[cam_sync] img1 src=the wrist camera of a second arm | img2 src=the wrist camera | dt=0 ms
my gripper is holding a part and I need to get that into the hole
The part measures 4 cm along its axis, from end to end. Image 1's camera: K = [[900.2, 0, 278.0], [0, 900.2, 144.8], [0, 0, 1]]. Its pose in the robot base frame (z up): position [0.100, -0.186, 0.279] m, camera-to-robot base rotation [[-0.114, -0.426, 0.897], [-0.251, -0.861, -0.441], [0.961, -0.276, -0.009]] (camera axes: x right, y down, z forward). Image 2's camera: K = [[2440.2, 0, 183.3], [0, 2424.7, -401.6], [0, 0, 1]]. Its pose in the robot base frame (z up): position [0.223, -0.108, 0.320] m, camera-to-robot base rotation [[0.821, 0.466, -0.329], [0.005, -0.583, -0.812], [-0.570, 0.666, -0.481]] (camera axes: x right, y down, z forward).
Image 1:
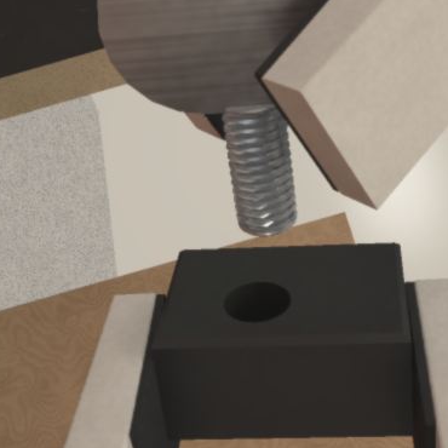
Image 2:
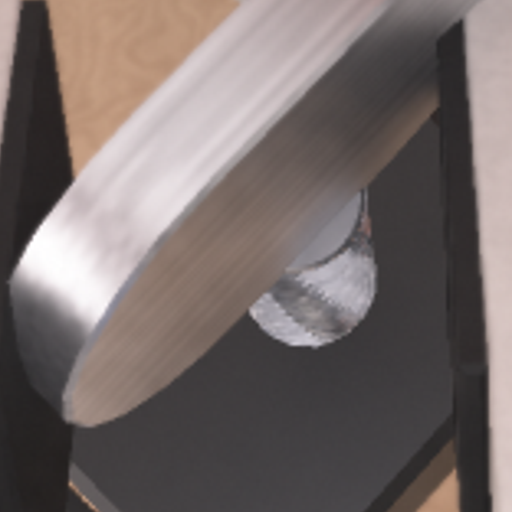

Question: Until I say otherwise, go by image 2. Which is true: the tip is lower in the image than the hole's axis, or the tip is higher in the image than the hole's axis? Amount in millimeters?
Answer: 3.8 mm lower
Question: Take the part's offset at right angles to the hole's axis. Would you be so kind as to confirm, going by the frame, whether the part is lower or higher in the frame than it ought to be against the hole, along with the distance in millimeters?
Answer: Lower, 3.8 mm
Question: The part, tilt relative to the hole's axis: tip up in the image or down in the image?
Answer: Down
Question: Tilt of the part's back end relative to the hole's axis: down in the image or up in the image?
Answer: Up
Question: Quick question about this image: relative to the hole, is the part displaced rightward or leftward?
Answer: It's displaced rightward.
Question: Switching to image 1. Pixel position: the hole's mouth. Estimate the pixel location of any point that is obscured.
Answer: (257, 301)
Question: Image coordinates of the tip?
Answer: (267, 221)
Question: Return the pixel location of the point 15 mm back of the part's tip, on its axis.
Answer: (254, 117)
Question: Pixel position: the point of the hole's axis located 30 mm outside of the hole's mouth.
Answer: (234, 90)
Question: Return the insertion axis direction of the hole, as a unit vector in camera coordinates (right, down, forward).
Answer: [0.08, 0.90, 0.44]
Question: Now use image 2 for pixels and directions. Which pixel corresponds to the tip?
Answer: (308, 280)
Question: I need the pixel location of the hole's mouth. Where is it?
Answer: (299, 252)
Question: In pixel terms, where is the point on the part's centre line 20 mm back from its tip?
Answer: (287, 184)
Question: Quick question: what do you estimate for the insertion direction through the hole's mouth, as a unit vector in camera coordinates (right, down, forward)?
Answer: [0.10, 0.46, 0.88]
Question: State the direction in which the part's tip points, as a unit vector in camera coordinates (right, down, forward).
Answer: [0.10, 0.49, 0.87]
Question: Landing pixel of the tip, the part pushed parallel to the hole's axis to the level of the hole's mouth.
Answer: (316, 314)
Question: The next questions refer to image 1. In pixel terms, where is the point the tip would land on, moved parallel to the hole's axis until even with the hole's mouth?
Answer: (274, 286)
